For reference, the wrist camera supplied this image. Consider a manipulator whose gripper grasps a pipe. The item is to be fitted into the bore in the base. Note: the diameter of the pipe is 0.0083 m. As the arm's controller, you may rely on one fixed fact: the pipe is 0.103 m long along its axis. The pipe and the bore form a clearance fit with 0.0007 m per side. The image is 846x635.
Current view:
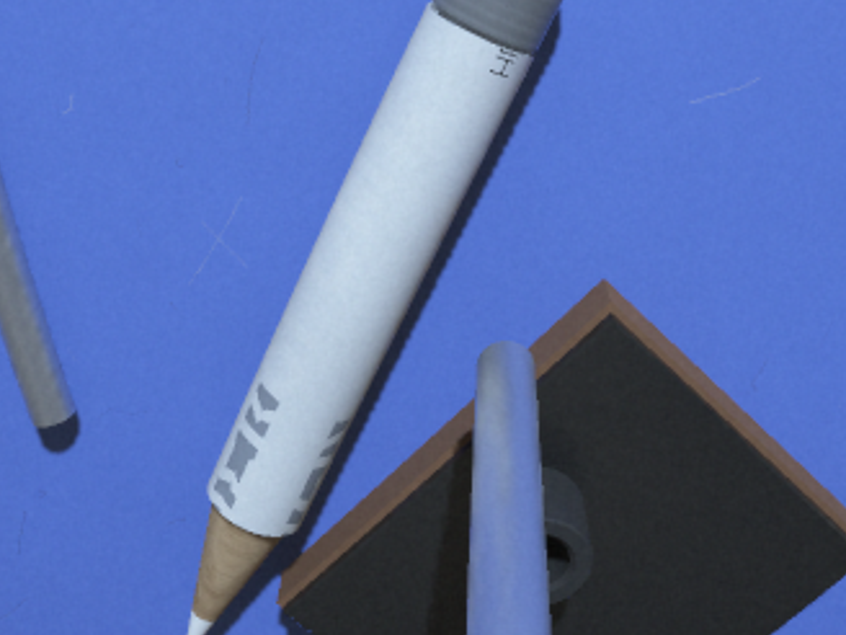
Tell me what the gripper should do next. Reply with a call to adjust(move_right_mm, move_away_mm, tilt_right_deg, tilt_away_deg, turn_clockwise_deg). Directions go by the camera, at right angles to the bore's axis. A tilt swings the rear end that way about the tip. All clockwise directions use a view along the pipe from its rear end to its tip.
adjust(2.1, 35.4, 2, 0, 0)
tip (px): [505, 367]
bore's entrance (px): [538, 564]
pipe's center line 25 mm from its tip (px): [506, 457]
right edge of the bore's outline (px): [570, 561]
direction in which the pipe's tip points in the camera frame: [0.00, -0.36, 0.93]
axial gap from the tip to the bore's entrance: 1.4 mm
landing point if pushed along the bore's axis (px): [505, 363]
